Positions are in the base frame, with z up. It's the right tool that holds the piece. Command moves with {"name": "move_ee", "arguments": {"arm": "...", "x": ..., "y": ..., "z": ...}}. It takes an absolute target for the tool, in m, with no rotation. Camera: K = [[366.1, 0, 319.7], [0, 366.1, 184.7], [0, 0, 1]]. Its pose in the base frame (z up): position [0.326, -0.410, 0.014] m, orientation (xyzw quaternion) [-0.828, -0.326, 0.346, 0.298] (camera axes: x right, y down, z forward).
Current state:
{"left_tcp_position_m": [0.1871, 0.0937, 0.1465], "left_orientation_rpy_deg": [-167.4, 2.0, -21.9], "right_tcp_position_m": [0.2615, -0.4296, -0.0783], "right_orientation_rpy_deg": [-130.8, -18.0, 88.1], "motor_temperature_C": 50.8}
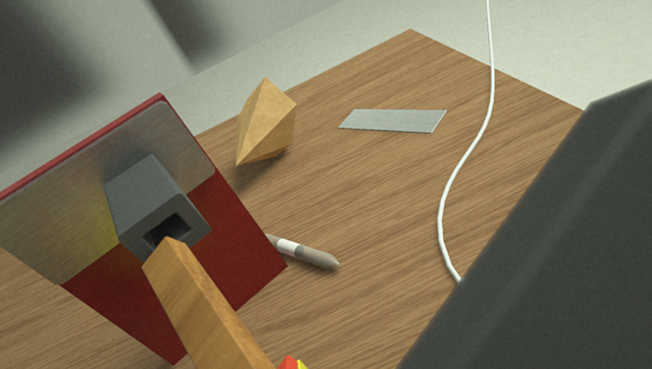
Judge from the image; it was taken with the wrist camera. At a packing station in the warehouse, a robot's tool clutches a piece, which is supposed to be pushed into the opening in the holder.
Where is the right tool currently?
[0.2615, -0.4296, -0.0783]
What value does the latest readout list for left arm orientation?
[-167.4, 2.0, -21.9]
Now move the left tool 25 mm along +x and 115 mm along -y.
{"name": "move_ee", "arguments": {"arm": "left", "x": 0.2121, "y": -0.0213, "z": 0.1465}}
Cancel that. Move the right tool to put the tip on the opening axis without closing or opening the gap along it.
{"name": "move_ee", "arguments": {"arm": "right", "x": 0.2615, "y": -0.4241, "z": -0.0744}}
